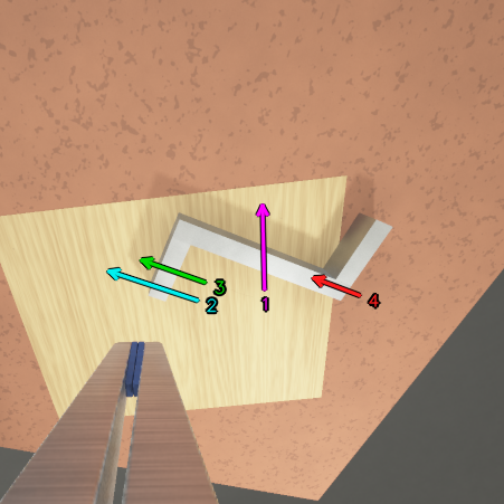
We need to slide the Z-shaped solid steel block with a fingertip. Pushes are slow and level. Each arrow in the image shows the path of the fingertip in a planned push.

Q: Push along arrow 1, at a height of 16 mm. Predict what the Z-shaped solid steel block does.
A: It slides, and turns counterclockwise by about 20° (seen from above).
